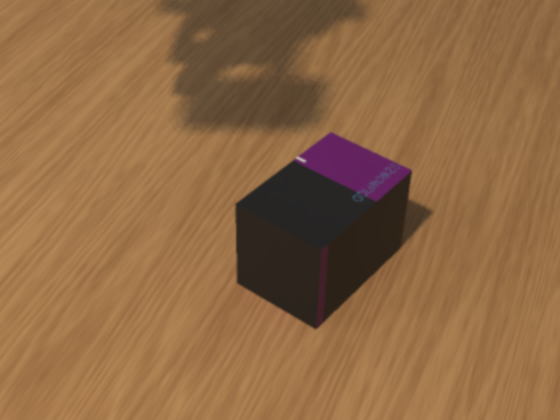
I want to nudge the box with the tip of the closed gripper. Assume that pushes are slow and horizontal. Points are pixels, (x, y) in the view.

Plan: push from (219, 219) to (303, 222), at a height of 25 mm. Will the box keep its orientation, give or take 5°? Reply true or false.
false
